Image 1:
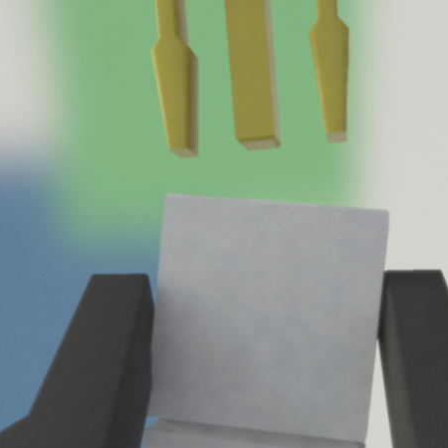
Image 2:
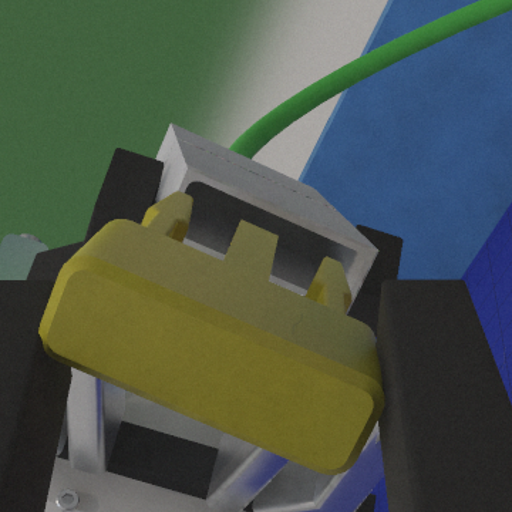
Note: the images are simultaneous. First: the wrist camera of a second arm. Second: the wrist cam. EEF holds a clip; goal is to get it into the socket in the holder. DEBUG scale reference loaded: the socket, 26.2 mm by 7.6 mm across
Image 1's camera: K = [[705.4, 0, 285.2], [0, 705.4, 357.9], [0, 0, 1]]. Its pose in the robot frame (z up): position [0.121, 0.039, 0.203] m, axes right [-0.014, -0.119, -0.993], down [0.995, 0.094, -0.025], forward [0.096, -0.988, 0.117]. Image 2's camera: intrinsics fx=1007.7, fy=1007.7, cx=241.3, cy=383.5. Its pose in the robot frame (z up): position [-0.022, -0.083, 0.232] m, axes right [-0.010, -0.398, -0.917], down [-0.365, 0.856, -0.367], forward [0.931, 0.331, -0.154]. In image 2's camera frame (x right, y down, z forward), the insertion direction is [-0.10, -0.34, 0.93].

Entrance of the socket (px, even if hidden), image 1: (280, 207)
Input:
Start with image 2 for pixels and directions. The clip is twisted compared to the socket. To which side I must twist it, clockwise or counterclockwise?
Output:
Clockwise
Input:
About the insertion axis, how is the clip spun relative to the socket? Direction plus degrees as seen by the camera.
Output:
CCW 2°
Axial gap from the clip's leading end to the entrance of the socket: 7.7 mm
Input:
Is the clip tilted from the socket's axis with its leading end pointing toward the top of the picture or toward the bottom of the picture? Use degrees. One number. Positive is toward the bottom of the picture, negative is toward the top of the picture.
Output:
0
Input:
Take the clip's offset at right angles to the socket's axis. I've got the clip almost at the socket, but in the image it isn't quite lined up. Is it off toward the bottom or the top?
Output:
top
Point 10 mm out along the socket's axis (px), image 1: (288, 131)
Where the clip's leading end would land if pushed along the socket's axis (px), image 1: (253, 204)
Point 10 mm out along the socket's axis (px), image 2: (279, 260)
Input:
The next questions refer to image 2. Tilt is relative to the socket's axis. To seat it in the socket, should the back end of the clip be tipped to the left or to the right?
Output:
right
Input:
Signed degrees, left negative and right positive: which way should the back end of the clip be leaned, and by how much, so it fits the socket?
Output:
+10°
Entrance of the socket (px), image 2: (269, 243)
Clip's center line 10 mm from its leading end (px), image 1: (253, 67)
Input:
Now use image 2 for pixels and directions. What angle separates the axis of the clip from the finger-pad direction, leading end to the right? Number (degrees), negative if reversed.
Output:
+3
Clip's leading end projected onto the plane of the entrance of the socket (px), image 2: (242, 238)
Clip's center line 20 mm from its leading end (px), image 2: (235, 292)
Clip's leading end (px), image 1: (259, 145)
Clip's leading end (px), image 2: (249, 251)
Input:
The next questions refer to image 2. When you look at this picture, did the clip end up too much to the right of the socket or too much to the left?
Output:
left
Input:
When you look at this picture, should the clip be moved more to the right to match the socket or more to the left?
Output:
right
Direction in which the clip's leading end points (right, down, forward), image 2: [0.08, -0.34, 0.94]
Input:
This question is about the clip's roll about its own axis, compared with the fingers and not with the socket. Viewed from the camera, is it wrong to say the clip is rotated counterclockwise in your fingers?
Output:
Yes
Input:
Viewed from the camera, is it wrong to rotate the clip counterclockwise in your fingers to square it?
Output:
No
